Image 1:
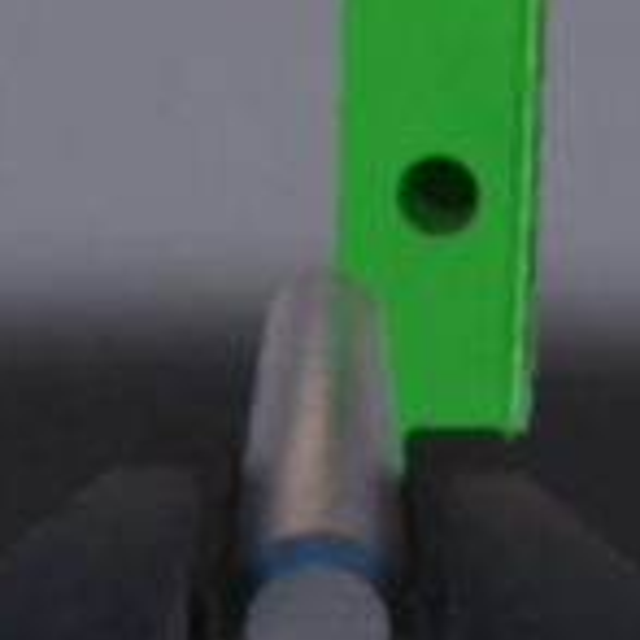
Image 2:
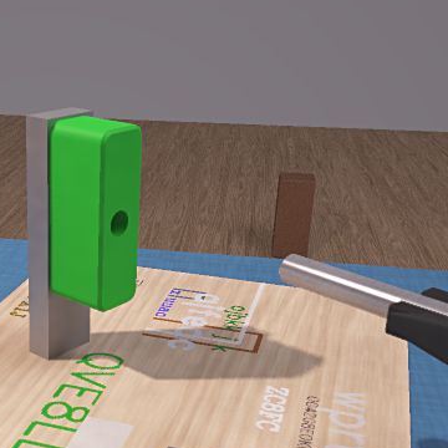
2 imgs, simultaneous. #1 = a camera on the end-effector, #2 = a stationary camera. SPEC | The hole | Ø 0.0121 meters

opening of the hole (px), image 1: (438, 196)
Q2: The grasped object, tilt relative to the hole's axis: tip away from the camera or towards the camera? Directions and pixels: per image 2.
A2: away
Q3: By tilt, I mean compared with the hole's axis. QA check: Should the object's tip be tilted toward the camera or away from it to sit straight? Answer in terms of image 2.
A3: The tip should be tilted 8° toward the camera.
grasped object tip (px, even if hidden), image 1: (324, 321)
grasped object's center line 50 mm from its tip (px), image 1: (320, 490)
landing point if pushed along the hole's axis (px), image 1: (413, 194)
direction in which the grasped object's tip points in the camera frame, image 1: [0.02, -0.22, 0.98]
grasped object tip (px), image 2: (286, 267)
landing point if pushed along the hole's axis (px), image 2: (124, 221)
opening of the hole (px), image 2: (119, 223)
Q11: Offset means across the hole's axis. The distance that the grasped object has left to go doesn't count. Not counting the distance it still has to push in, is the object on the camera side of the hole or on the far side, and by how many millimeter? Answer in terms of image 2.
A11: On the far side, 3 mm.
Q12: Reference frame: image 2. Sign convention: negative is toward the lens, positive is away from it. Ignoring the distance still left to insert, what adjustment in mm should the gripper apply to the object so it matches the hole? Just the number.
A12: -3
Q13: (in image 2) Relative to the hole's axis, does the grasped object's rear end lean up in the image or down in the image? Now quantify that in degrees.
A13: down, 3°
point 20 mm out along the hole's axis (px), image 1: (423, 219)
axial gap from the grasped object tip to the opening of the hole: 0.081 m
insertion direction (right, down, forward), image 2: [-0.70, -0.27, 0.66]
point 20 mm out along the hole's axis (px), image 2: (154, 233)
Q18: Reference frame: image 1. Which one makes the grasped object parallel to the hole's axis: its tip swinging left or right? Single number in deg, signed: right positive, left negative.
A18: 9
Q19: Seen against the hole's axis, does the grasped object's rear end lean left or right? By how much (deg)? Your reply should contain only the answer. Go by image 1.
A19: right, 9°
